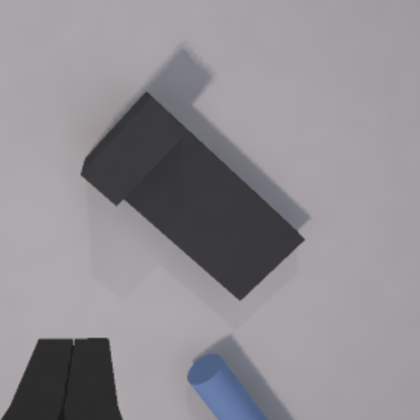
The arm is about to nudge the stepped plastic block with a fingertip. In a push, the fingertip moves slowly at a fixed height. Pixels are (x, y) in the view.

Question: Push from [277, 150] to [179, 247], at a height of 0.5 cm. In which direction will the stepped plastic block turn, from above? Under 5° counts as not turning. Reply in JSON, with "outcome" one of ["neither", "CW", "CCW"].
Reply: {"outcome": "CW"}
